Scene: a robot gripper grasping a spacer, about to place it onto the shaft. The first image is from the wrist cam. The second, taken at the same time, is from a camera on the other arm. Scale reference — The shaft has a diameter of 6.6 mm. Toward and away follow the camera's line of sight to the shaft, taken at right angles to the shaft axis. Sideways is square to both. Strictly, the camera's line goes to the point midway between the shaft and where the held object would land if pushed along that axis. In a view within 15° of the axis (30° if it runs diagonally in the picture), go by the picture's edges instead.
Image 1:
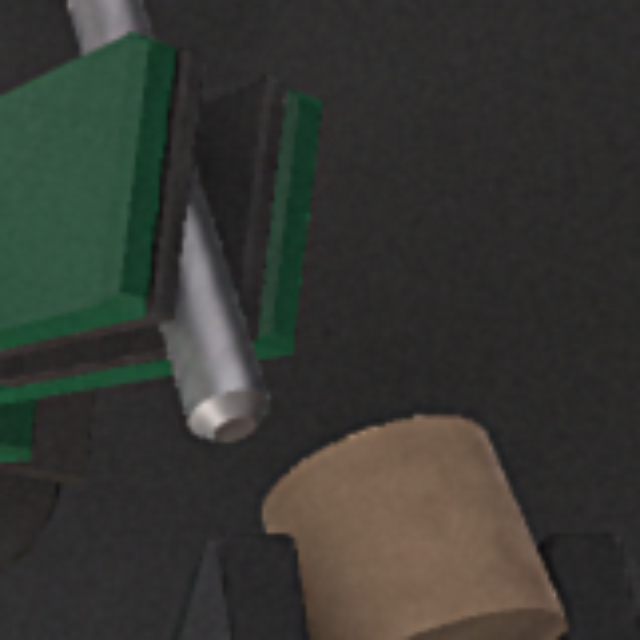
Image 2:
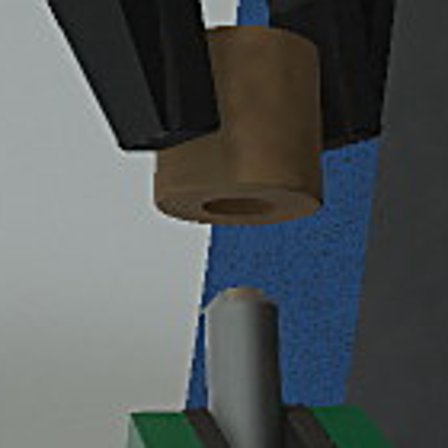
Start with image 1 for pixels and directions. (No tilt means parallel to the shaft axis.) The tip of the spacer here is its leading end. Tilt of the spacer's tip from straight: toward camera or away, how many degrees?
Toward, 3.4°

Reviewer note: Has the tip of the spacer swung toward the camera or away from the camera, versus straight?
The tip has swung 3.4° toward the camera.
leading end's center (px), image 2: [238, 207]

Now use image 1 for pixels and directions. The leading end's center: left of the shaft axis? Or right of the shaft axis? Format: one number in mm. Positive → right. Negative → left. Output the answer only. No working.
8.4
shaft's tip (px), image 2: [239, 290]
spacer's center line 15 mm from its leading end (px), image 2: [236, 61]
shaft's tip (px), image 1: [234, 429]
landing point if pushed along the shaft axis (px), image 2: [244, 305]
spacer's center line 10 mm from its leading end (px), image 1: [417, 595]

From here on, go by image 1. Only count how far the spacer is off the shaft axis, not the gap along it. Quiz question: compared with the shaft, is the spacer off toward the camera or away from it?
Toward it

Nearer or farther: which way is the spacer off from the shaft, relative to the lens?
Nearer
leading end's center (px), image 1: [371, 477]
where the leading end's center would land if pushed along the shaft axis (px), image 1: [335, 374]

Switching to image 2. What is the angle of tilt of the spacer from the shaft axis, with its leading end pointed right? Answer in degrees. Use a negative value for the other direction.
-4.0

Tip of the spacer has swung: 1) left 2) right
1

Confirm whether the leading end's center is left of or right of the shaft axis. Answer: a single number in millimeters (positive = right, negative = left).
0.4
